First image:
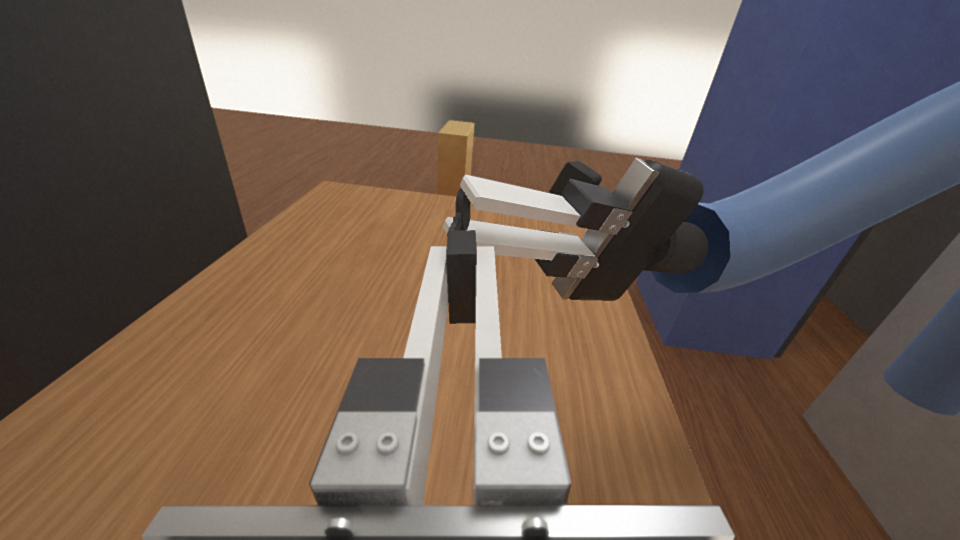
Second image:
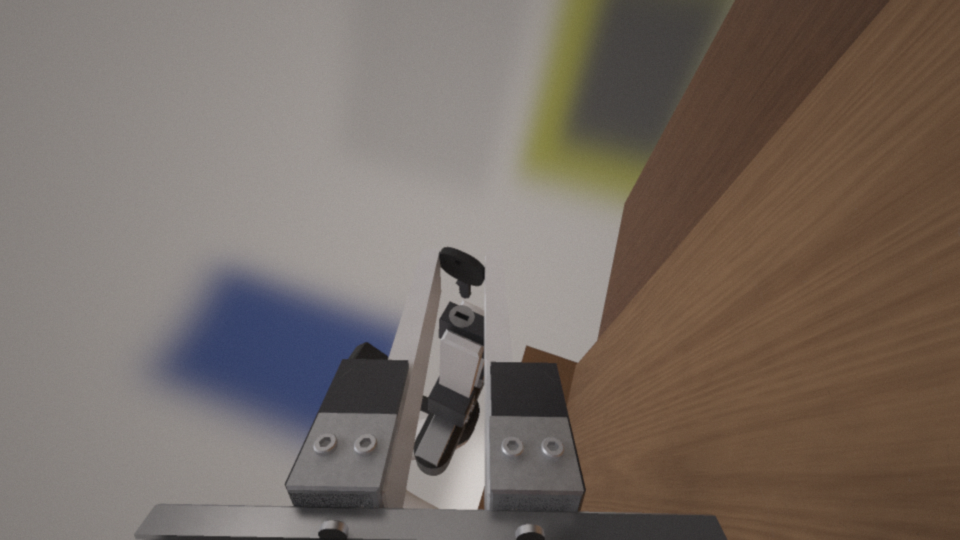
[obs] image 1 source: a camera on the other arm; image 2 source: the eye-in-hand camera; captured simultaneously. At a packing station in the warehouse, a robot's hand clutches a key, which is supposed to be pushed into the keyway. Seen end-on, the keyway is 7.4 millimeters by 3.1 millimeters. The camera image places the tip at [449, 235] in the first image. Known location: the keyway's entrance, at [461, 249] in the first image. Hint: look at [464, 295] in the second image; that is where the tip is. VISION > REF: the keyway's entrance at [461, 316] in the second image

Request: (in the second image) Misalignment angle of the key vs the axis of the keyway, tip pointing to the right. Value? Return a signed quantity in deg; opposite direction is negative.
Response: 4.7
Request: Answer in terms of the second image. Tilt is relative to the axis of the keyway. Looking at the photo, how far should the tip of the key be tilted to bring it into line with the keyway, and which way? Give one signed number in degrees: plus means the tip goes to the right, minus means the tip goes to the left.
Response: -4.7°
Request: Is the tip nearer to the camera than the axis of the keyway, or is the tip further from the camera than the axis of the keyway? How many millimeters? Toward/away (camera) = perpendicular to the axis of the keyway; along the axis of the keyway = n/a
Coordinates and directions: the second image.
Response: further, 5.7 mm
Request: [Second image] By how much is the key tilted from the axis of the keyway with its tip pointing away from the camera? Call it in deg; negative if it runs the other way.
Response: 10.4
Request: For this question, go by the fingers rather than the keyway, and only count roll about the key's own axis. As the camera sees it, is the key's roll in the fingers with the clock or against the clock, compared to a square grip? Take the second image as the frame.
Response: with the clock
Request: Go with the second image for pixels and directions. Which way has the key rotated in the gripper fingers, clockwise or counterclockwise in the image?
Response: Clockwise
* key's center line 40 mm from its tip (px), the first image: [466, 203]
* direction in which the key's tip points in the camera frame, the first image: [-0.16, 0.52, -0.84]
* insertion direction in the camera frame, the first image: [0.03, 0.50, -0.86]
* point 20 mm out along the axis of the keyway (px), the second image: [464, 295]
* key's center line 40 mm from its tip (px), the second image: [461, 257]
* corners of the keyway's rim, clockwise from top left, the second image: [456, 310], [469, 316], [467, 321], [453, 315]
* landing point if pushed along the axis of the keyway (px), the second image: [462, 306]
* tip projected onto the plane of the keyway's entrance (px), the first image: [448, 245]
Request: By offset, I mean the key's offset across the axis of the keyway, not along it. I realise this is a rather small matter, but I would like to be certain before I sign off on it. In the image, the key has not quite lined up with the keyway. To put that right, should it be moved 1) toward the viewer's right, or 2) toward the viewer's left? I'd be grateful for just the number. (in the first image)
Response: 1
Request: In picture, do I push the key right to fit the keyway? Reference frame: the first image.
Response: Yes
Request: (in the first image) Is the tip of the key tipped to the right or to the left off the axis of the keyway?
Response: left
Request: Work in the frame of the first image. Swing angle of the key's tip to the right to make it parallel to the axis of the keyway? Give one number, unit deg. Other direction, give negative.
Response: 11.2
